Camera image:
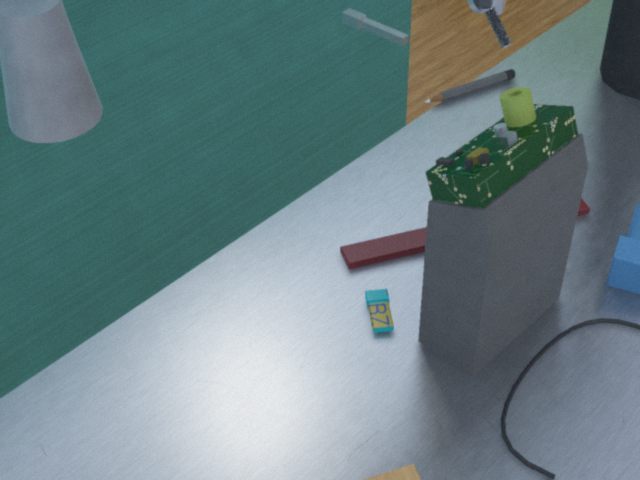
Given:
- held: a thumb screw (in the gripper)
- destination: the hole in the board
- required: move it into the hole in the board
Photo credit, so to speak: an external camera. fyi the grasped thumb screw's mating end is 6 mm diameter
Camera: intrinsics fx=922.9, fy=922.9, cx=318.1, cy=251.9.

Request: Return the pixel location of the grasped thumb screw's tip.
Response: (506, 45)

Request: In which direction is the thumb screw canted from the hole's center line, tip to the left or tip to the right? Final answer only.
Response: Right

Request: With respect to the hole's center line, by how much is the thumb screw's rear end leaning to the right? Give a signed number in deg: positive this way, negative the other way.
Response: -14

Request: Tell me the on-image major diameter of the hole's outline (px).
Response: 13

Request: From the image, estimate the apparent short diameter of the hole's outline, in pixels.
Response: 4

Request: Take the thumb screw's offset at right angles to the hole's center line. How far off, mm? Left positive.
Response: -0.9 mm

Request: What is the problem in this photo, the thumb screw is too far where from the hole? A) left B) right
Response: B

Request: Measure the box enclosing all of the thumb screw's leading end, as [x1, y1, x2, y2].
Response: [501, 42, 512, 48]

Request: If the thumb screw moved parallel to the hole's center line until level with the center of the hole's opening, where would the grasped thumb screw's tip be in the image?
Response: (516, 93)

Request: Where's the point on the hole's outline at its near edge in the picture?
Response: (515, 95)

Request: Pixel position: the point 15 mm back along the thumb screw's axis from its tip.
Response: (493, 19)

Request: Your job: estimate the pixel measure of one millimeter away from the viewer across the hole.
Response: 0.6

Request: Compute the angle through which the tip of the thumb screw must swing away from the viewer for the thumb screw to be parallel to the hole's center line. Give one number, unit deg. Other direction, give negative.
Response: 8

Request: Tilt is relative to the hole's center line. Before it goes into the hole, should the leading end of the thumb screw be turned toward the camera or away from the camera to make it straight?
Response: away

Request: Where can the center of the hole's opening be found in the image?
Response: (514, 93)

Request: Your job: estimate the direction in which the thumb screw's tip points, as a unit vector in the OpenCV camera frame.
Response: [0.49, 0.84, 0.24]

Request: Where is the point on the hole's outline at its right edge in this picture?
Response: (521, 91)
